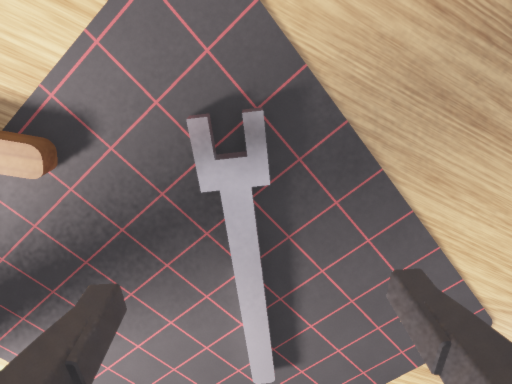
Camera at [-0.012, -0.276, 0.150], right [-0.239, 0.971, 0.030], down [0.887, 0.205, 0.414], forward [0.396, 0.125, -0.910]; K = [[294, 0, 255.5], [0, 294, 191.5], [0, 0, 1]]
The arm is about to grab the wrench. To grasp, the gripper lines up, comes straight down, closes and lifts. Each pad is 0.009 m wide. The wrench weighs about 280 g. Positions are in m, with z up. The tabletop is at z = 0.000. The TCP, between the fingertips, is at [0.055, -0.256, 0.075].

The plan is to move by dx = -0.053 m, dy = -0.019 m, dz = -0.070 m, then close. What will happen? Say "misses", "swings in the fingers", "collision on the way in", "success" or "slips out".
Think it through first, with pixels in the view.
Open fingertips: [145, 93] and [331, 85]
Their height above the table: 0.005 m
Way in: clear.
Between the pads: nothing. They close 0.004 m to the side of it.
Answer: misses

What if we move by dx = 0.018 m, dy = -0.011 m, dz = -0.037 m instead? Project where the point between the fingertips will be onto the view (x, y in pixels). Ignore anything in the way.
[221, 257]

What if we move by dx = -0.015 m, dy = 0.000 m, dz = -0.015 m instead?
[265, 229]

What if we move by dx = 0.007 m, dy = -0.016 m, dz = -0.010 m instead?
[209, 276]

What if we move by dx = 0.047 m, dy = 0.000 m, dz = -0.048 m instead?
[233, 291]

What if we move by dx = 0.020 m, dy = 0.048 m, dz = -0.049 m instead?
[333, 267]

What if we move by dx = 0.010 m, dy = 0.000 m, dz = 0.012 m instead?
[250, 343]

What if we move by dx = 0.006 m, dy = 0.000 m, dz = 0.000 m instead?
[252, 303]
